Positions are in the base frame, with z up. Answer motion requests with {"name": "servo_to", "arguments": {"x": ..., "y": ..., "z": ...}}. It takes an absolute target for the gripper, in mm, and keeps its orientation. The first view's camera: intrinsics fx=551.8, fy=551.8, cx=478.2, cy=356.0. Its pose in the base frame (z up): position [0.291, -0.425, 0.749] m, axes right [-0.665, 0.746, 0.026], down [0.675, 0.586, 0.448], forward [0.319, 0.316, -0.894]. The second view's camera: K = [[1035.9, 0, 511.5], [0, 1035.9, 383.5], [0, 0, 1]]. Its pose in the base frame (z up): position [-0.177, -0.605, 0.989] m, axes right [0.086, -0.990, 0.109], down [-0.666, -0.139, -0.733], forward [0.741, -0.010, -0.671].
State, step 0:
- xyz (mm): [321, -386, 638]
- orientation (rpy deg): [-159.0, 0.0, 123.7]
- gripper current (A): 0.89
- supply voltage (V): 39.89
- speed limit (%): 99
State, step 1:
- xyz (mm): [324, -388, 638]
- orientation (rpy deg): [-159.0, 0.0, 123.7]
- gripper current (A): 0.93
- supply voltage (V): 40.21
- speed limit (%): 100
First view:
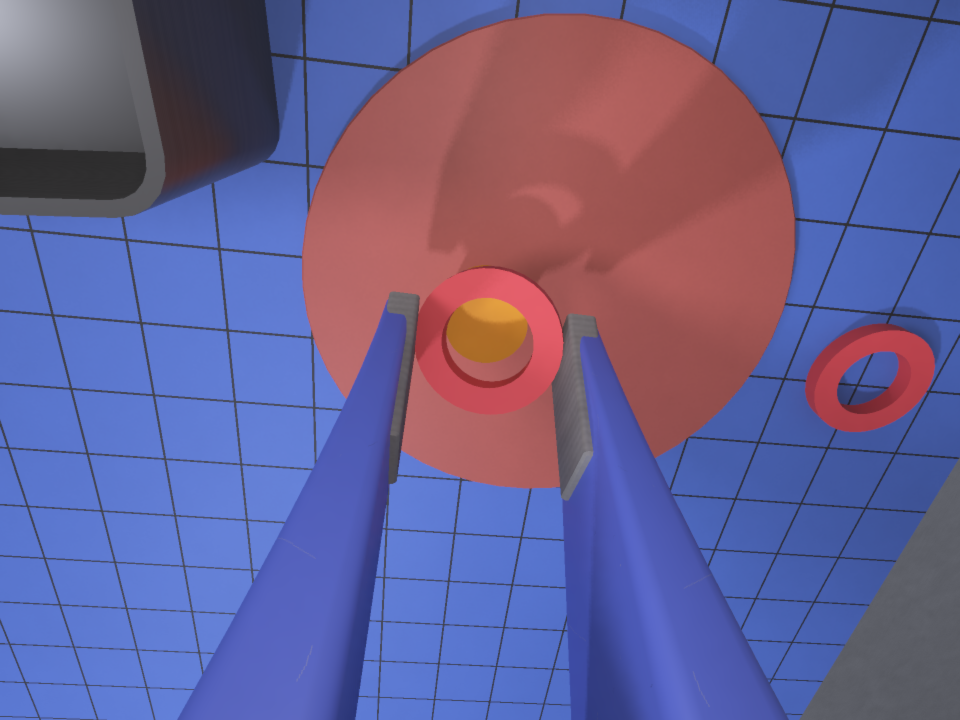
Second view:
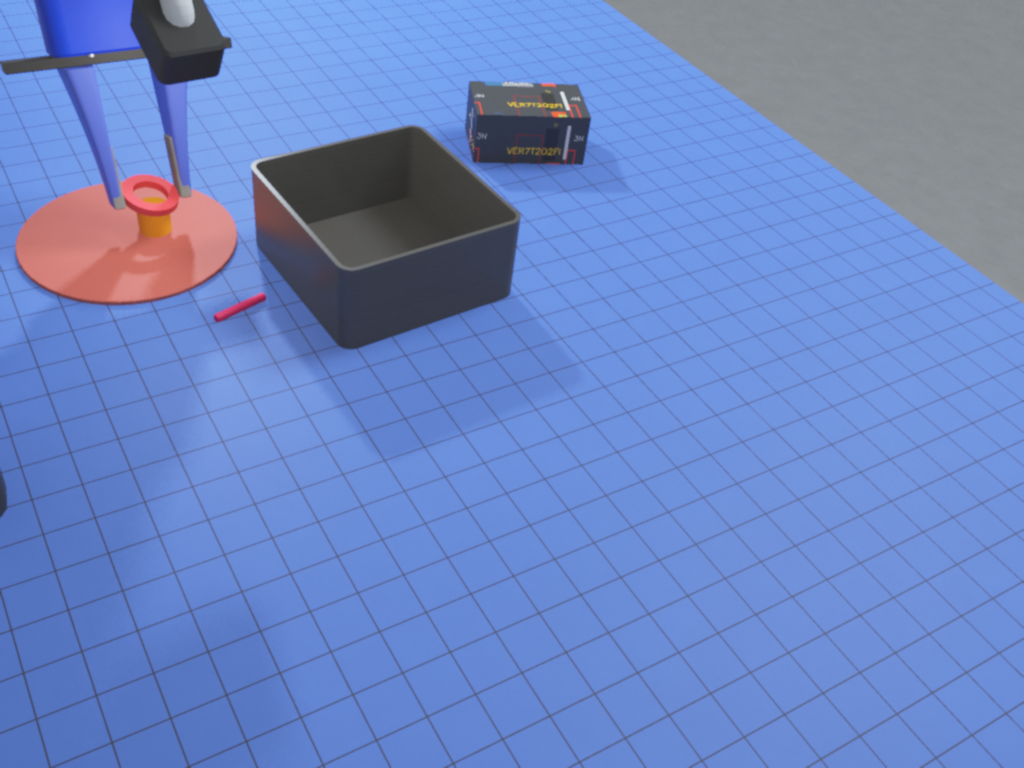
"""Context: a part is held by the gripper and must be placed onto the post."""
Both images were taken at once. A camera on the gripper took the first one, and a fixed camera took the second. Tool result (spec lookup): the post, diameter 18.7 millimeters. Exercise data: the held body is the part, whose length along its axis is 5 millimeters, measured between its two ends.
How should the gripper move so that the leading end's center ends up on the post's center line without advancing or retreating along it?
{"name": "servo_to", "arguments": {"x": 324, "y": -389, "z": 638}}

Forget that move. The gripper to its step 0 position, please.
{"name": "servo_to", "arguments": {"x": 321, "y": -386, "z": 638}}
